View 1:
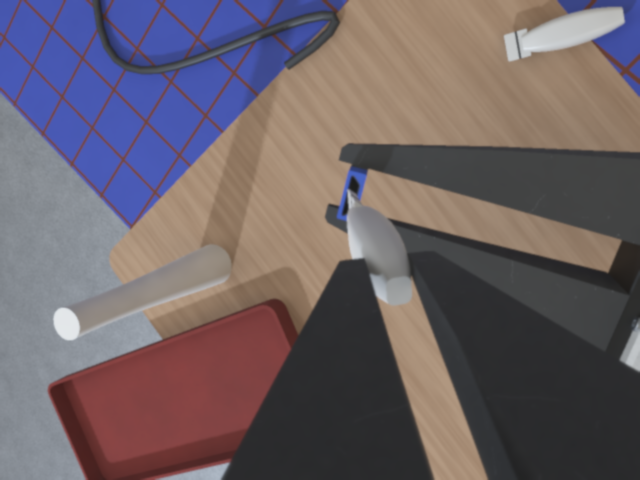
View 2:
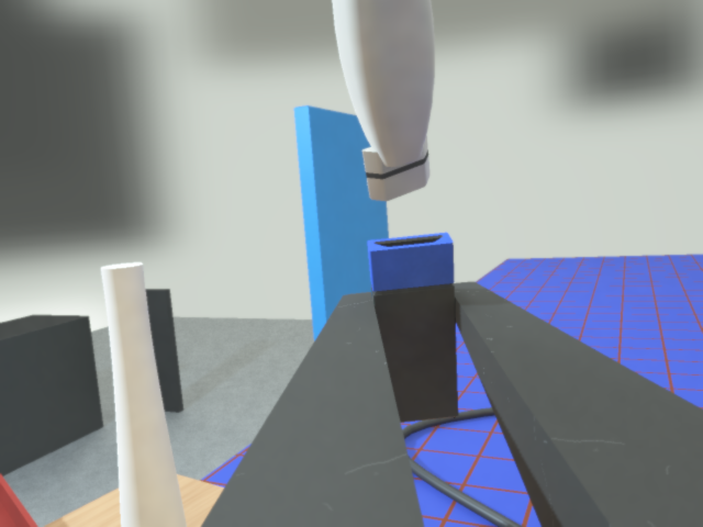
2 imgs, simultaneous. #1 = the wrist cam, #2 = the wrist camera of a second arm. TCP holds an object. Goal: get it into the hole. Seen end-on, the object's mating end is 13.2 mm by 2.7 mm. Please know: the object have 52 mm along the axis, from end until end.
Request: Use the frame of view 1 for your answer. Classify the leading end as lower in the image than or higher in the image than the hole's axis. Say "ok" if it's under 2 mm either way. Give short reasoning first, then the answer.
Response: Leading end at [353, 207], hole at [351, 196]
Gap along the axis ≈ 11.2 mm
Pushed straight in, it lands at [355, 200]
Its miss has a component of 3.2 px down in the image
Scale that way ≈ 2.94 px/mm
Offset = 3.2 / 2.94 = 1.1 mm
Answer: ok
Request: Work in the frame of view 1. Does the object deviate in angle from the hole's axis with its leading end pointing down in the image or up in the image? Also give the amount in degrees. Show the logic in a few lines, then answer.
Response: Leading end at [353, 207]
50 mm back along its center line: [396, 286]
If it were straight, that would be at [338, 257]
The difference has a component of 29.4 px down in the image
At about 4.07 px/mm, that's 29.4 / 4.07 = 7.2 mm
Its tail end leans asin(7.2 / 50) = 8° that way, so its leading end points up in the image
Answer: Up, 8 deg
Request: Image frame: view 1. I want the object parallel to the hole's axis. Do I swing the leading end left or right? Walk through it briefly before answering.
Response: Leading end at [353, 207]
50 mm back along its center line: [396, 286]
If it were straight, that would be at [338, 257]
The difference has a component of 58.0 px right
At about 4.34 px/mm, that's 58.0 / 4.34 = 13.4 mm
Its tail end leans asin(13.4 / 50) = 16° that way, so its leading end points left
Answer: Right
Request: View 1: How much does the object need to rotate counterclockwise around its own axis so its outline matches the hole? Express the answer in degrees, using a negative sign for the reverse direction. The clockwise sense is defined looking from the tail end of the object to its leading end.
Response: -19
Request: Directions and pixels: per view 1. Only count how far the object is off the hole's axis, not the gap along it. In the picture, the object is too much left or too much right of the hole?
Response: Too much right
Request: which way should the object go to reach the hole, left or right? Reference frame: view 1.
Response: left
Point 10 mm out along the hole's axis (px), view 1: [349, 203]
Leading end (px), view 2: [403, 190]
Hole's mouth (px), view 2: [409, 241]
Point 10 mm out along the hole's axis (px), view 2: [406, 194]
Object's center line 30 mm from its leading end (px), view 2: [385, 37]
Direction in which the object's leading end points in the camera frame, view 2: [0.15, 0.76, 0.64]
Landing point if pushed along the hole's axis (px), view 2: [406, 244]
